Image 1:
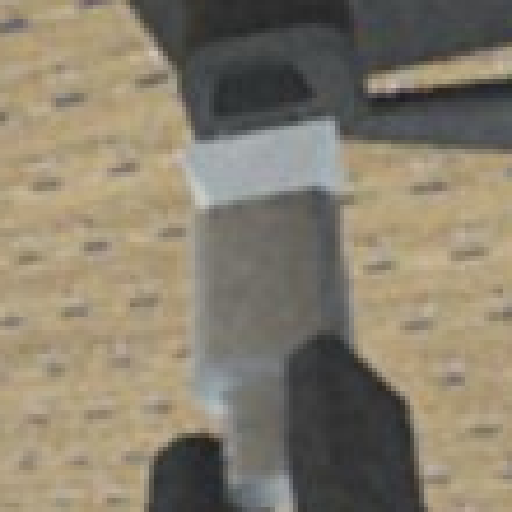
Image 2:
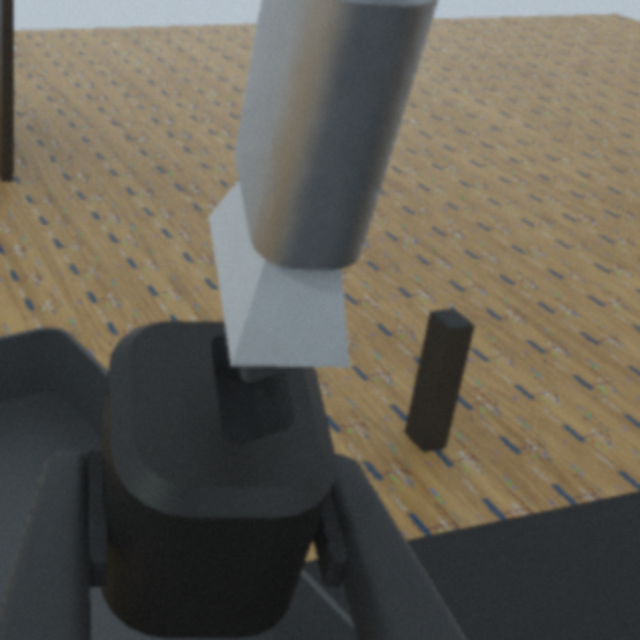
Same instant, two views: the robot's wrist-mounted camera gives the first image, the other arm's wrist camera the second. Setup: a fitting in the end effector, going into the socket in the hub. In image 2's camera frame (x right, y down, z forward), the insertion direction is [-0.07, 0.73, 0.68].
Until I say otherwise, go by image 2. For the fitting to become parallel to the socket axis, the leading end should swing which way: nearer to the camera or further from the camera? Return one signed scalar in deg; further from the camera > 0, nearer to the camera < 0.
0
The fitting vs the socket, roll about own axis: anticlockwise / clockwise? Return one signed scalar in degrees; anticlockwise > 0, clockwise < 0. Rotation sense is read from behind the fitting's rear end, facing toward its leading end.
0
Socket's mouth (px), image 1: (259, 89)
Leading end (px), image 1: (261, 128)
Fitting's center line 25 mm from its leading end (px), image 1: (269, 249)
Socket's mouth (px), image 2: (252, 387)
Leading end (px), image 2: (263, 334)
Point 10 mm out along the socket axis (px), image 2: (266, 330)
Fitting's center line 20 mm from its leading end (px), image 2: (295, 198)
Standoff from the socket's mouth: 9 mm
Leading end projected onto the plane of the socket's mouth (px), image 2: (251, 386)
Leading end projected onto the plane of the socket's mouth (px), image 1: (258, 90)
